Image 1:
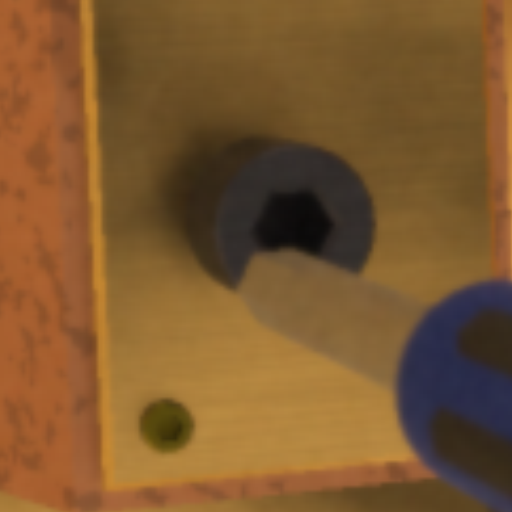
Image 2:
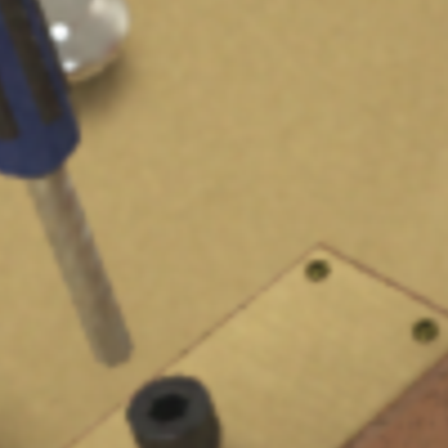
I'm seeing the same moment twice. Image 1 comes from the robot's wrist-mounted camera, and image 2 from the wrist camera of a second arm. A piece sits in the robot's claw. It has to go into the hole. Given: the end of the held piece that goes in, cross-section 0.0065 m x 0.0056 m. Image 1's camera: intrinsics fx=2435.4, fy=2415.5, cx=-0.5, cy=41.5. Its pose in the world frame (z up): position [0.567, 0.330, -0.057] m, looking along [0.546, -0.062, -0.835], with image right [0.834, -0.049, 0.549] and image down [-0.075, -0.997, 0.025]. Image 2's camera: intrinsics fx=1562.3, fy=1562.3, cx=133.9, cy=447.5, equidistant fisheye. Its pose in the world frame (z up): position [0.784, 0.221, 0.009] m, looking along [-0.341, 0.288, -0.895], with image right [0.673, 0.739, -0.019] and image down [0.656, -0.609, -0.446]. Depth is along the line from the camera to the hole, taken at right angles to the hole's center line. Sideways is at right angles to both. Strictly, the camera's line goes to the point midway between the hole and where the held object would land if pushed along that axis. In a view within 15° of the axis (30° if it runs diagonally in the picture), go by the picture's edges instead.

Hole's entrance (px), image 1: (297, 228)
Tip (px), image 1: (274, 285)
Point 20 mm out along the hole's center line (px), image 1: (386, 261)
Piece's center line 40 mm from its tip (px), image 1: (481, 379)
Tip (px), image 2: (115, 355)
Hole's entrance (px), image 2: (167, 405)
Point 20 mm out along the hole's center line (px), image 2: (135, 316)
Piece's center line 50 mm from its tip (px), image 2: (18, 103)
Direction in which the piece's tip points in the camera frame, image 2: [0.26, 0.65, 0.71]
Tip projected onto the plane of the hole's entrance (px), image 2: (132, 400)
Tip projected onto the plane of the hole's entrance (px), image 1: (233, 267)
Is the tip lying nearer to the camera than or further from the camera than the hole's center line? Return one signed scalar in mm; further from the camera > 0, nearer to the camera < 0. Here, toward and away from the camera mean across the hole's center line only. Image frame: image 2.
3.9
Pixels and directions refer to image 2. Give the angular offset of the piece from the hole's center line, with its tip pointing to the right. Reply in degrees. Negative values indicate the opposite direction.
0
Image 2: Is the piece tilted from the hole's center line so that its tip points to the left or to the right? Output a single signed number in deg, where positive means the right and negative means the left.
0
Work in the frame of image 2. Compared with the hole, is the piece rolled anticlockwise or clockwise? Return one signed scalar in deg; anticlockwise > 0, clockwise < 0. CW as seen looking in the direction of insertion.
2
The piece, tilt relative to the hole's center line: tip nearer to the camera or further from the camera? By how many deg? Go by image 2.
0°
